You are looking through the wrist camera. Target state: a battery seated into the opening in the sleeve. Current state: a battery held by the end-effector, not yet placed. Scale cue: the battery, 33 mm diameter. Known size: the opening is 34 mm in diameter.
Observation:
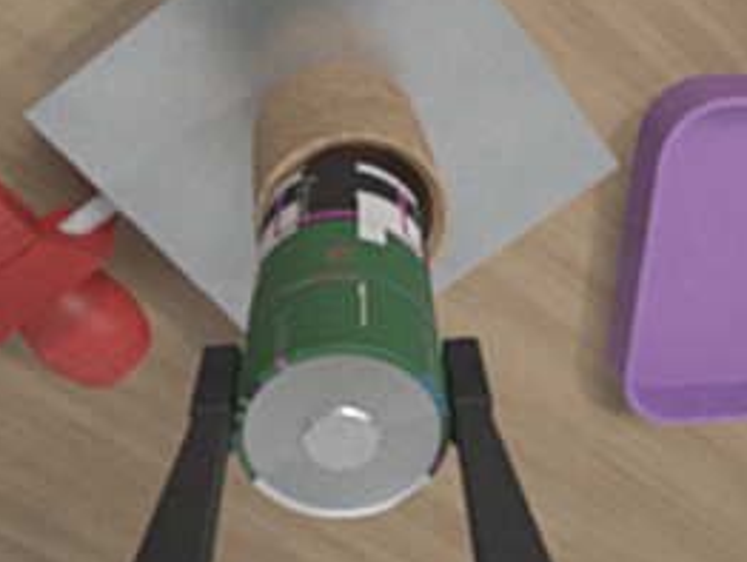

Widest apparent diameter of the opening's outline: 166 px
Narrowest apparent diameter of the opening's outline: 145 px
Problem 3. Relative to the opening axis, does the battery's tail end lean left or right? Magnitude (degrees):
Left, 5°
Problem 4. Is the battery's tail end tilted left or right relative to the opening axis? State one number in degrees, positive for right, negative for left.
-5
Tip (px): (342, 235)
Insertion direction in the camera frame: [-0.13, -0.42, 0.90]
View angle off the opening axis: 29°
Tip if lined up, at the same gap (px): (355, 230)
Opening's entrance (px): (353, 223)
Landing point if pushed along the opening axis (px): (340, 227)
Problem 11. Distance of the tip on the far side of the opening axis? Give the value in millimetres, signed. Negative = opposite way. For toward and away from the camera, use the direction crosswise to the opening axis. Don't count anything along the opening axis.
0
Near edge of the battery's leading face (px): (328, 162)
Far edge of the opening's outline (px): (366, 292)
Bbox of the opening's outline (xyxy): [270, 147, 435, 294]
